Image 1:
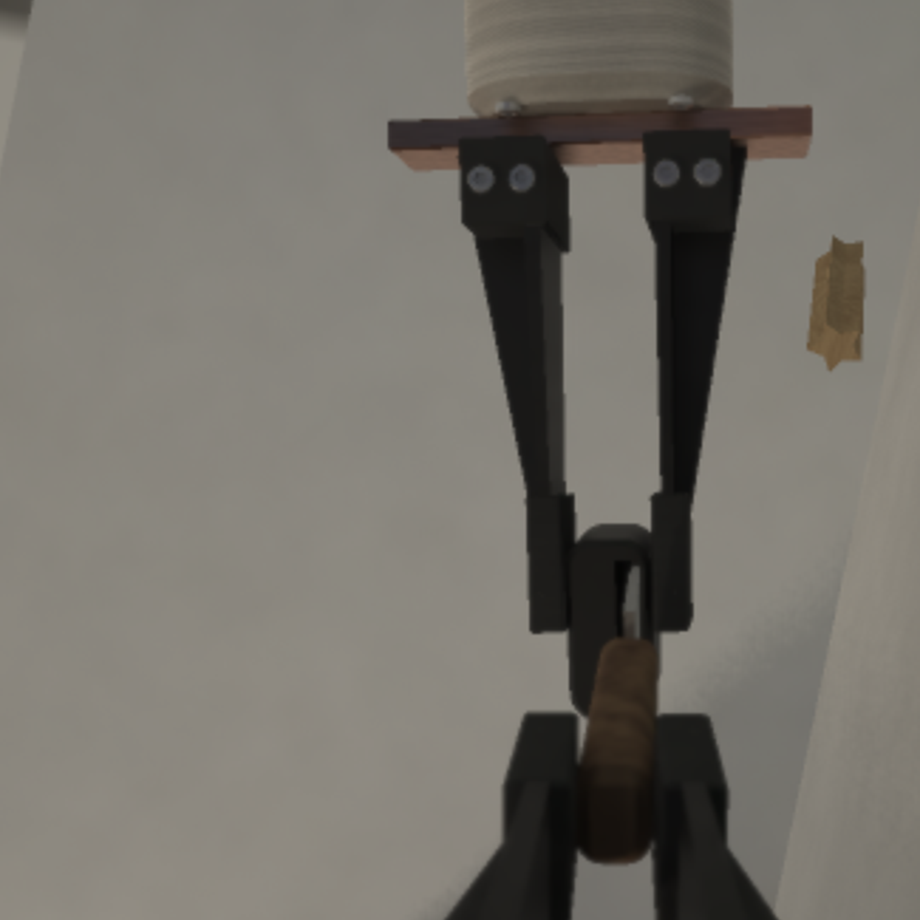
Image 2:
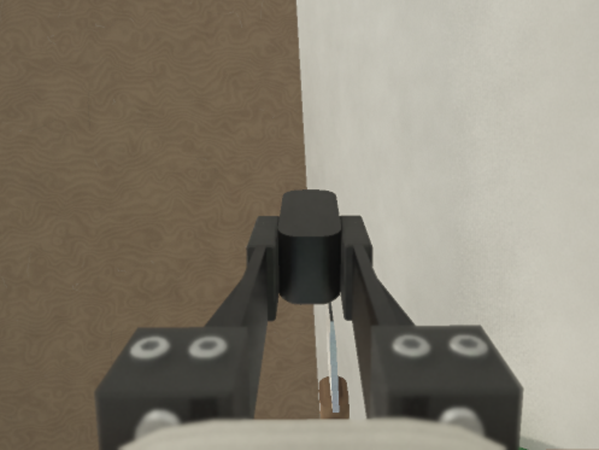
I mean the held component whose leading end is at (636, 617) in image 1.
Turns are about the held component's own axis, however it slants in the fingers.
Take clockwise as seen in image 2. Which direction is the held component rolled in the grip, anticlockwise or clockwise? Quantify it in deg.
Clockwise, 1°
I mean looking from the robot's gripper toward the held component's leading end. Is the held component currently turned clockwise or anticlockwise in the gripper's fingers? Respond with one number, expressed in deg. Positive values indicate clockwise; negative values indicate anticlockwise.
-1
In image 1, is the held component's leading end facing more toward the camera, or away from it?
Away
